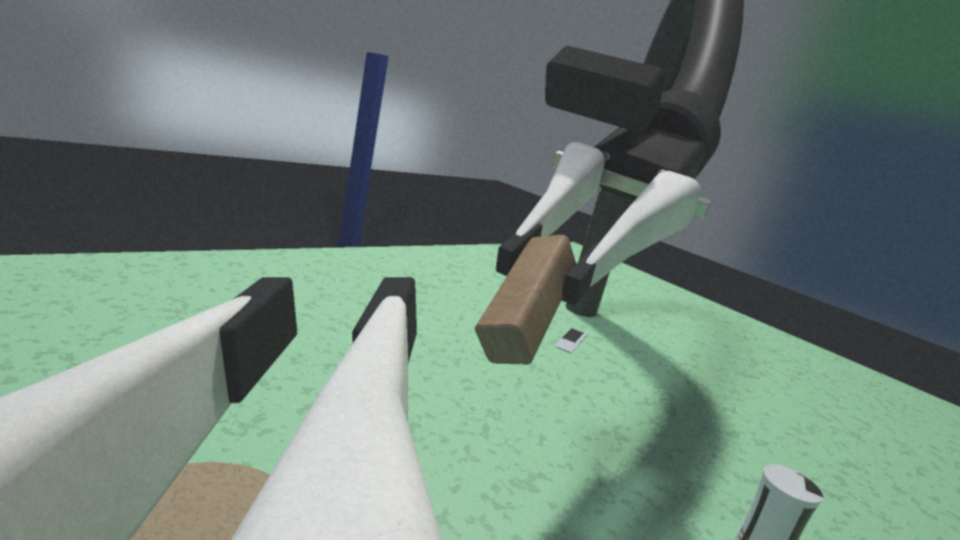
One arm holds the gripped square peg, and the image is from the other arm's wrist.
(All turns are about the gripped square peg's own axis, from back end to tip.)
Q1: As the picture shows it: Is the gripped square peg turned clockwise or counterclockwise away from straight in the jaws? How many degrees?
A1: Counterclockwise, 24.7 degrees

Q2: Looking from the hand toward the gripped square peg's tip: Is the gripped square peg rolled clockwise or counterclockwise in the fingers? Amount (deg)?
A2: Clockwise, 24.7 degrees

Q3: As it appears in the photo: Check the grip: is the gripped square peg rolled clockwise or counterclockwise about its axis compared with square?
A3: Counterclockwise
